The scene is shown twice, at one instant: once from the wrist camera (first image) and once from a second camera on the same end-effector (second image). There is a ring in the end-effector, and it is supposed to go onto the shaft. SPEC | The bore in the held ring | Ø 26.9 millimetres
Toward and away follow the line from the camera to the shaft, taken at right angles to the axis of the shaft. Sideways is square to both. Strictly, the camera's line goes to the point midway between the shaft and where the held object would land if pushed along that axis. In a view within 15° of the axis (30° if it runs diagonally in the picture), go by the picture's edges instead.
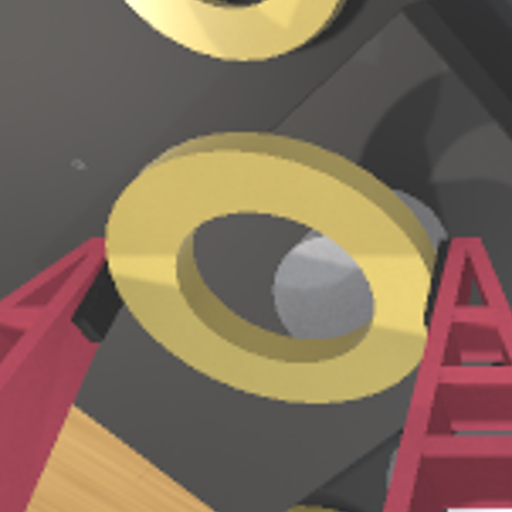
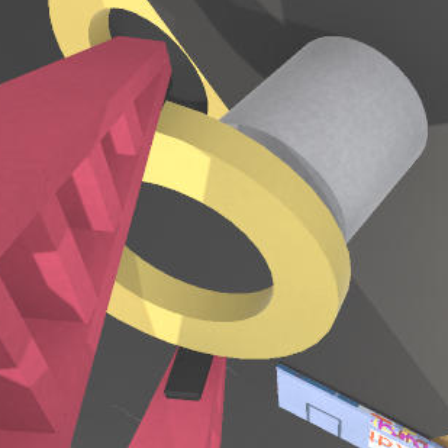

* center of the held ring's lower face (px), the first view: (290, 270)
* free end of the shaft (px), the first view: (347, 303)
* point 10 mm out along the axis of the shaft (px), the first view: (326, 334)
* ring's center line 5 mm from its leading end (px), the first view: (278, 292)
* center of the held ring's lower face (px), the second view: (192, 228)
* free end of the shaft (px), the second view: (270, 197)
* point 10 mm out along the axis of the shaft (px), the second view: (223, 245)
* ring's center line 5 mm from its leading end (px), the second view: (174, 255)
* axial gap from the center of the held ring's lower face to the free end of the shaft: 6.3 mm
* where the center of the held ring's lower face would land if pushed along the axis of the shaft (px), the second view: (221, 200)
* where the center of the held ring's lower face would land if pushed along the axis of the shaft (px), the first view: (305, 254)
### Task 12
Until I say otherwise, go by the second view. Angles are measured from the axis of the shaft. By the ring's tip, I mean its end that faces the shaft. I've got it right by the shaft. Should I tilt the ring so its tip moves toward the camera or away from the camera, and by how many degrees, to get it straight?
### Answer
Tip toward the camera, 6.8°
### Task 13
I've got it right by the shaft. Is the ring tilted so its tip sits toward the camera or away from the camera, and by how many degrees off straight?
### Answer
Tip away from the camera, 6.8°
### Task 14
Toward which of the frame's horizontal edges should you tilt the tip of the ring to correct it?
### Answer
Toward the bottom edge
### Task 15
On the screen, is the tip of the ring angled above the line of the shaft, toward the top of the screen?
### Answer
Yes
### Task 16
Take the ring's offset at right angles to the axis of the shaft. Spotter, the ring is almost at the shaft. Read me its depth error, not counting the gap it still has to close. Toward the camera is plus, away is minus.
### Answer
-8.9 mm
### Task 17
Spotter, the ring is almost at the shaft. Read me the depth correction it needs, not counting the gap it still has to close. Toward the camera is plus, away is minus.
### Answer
+8.9 mm
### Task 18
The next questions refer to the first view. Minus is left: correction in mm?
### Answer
9.5 mm
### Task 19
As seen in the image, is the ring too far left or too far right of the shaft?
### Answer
Too far left
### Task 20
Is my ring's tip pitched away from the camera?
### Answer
No.
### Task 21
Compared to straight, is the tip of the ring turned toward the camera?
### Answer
Yes
